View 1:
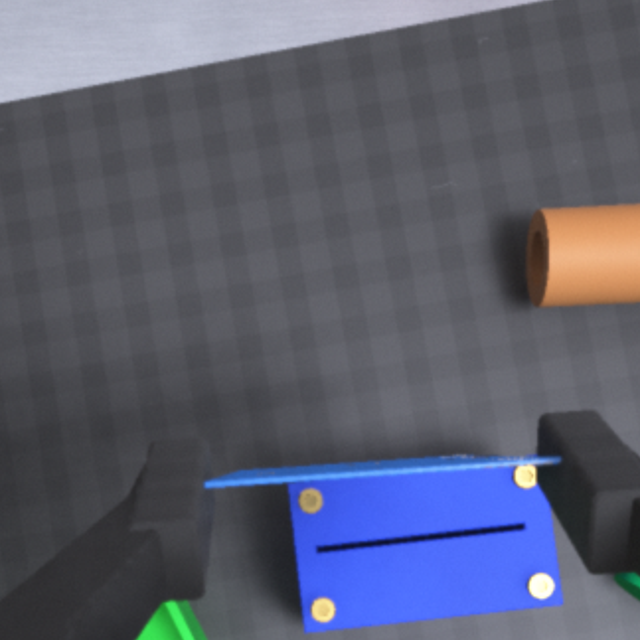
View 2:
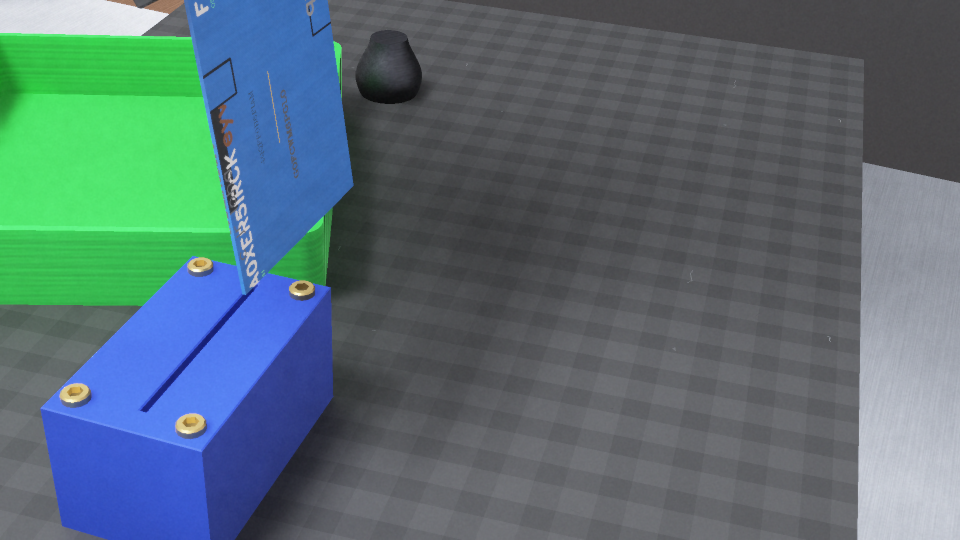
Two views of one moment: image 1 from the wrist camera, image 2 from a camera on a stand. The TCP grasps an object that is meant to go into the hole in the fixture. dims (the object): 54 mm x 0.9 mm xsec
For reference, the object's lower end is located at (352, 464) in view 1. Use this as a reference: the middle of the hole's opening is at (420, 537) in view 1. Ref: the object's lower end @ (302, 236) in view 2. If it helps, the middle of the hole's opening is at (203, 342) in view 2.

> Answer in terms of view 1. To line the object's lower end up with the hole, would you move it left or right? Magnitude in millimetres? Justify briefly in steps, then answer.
Leading end at (352, 464), hole at (420, 537)
Gap along the axis ≈ 24.4 mm
Pushed straight in, it lands at (348, 475)
Its miss has a component of 71.4 px left
Scale that way ≈ 3.8 px/mm
Offset = 71.4 / 3.8 = 18.8 mm
=> right, 18.8 mm

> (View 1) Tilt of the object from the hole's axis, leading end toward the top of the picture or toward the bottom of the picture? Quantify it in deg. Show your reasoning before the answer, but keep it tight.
Leading end at (352, 464)
50 mm back along its center line: (365, 468)
If it were straight, that would be at (363, 434)
The difference has a component of 34.1 px toward the bottom of the picture
At about 5.26 px/mm, that's 34.1 / 5.26 = 6.5 mm
Its rear end leans asin(6.5 / 50) = 7° that way, so its leading end points toward the top of the picture
=> up, 7°

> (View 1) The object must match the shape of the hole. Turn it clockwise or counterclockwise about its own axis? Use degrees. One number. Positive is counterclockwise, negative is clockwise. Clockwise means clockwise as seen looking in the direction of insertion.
3

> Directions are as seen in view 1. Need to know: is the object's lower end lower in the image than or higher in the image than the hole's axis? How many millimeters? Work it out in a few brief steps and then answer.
Leading end at (352, 464), hole at (420, 537)
Gap along the axis ≈ 24.4 mm
Pushed straight in, it lands at (348, 475)
Its miss has a component of 63.0 px toward the top of the picture
Scale that way ≈ 3.77 px/mm
Offset = 63.0 / 3.77 = 16.7 mm
=> higher, 16.7 mm
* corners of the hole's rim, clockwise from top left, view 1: (318, 546), (521, 523), (522, 529), (319, 552)
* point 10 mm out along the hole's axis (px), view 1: (424, 536)
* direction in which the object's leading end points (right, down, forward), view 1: [0.04, -0.05, 1.00]
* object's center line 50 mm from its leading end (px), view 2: (268, 34)
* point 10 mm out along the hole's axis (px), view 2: (200, 307)
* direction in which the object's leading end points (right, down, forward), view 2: [0.08, 0.86, 0.50]
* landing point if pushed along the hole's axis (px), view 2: (305, 321)

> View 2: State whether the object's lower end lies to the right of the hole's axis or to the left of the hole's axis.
right

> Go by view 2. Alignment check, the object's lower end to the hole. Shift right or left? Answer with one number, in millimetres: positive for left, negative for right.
24.5
